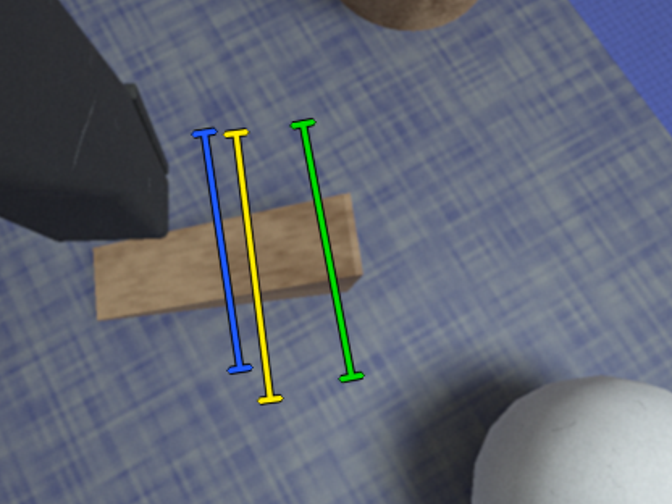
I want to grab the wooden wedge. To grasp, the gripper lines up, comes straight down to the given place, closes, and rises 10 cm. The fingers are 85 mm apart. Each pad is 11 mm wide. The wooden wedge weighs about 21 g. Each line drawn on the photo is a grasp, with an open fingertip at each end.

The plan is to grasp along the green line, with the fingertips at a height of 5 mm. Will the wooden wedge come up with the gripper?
Yes
